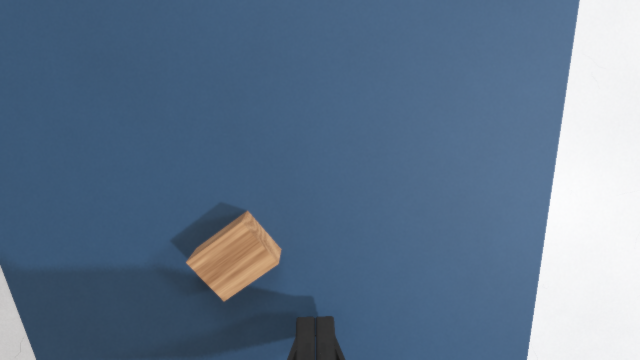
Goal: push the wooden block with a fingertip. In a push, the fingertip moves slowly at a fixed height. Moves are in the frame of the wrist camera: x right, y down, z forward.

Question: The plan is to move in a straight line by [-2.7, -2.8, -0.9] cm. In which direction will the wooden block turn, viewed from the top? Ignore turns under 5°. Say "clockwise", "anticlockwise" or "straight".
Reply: straight
